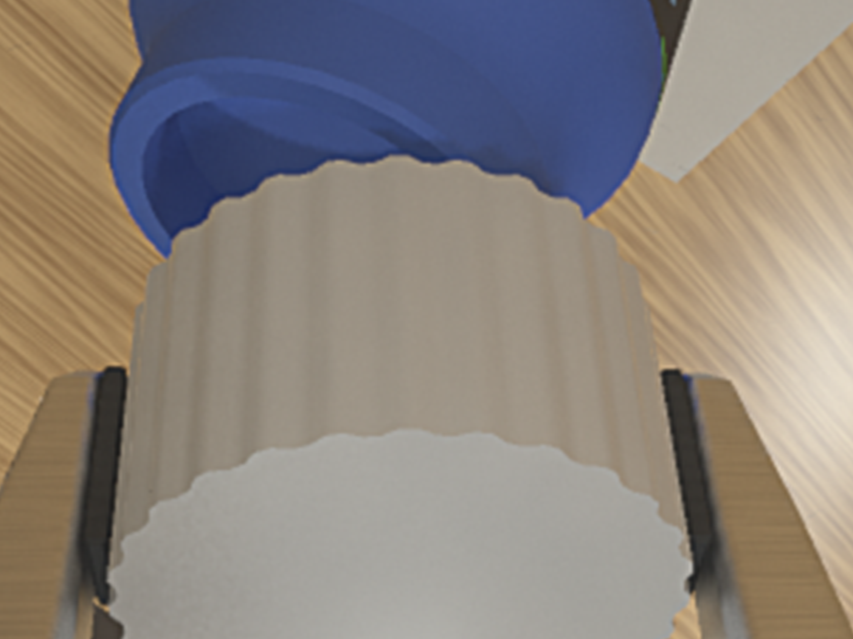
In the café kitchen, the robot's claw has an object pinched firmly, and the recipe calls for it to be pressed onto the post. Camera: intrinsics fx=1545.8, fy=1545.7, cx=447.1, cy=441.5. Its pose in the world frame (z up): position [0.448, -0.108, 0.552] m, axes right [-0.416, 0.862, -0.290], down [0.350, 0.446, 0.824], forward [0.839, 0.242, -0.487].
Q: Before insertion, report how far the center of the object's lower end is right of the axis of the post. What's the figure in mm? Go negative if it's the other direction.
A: 11.4
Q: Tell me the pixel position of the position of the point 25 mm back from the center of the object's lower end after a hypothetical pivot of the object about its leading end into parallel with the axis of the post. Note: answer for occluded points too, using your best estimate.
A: [303, 582]
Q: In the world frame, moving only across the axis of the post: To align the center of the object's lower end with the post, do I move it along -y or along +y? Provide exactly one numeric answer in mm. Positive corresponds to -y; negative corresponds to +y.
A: 10.9
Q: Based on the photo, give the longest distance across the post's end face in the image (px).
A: 427 px
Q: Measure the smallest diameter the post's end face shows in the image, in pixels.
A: 243 px
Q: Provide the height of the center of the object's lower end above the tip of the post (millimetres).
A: 10.0 mm
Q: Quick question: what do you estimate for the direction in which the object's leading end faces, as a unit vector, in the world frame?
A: [0.25, -0.25, -0.94]
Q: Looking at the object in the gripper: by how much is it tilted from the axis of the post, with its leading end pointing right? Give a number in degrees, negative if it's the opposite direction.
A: -16.7
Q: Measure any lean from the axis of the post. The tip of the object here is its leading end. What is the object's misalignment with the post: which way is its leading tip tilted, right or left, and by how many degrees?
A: Left, 16.7 degrees
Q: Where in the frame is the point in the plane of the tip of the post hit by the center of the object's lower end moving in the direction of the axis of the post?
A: [425, 266]
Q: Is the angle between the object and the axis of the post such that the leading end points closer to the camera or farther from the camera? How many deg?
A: farther, 12.2°
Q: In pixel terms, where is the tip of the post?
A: [311, 229]
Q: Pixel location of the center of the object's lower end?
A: [393, 348]
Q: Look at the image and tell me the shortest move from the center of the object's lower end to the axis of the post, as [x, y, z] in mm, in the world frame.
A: [3.8, -10.9, 0.0]
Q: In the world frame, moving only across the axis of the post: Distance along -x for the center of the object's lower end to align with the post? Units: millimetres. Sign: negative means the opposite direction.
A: -3.8
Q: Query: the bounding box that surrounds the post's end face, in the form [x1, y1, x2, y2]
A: [114, 72, 514, 357]
